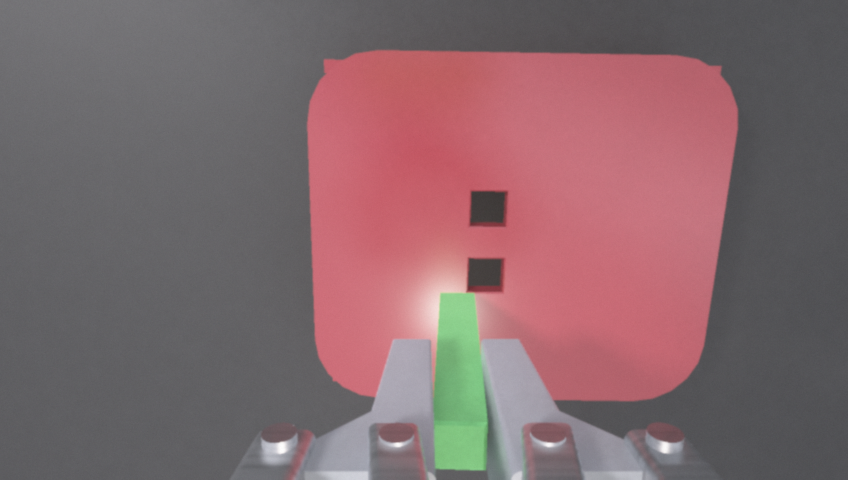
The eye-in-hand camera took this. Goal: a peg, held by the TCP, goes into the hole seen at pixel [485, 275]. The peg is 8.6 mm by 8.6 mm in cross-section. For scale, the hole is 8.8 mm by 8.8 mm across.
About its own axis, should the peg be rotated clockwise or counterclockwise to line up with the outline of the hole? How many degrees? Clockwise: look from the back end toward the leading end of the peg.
Clockwise, 1°
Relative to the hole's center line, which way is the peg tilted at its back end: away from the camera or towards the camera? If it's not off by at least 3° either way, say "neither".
neither
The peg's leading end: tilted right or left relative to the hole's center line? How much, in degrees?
Right, 3°
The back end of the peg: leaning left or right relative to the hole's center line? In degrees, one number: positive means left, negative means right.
+3
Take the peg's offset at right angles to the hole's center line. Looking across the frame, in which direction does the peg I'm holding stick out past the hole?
To the left.
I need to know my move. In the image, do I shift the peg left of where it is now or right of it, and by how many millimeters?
Right of it, 8.9 mm
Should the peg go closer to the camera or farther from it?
Closer
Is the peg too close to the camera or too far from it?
Too far
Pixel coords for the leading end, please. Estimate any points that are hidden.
(456, 308)
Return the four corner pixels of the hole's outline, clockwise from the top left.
(468, 258), (504, 259), (502, 292), (467, 292)
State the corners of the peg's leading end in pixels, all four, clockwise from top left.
(441, 293), (472, 294), (471, 322), (441, 321)
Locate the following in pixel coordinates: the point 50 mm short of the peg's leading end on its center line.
(458, 418)
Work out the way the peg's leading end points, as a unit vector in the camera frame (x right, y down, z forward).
[0.05, -0.26, 0.96]
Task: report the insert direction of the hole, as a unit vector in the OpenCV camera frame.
[0.00, -0.26, 0.96]
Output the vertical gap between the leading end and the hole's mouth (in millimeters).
0.3 mm
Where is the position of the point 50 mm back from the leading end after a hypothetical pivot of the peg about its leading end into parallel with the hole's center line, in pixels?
(473, 419)
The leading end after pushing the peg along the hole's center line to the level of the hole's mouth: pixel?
(456, 307)
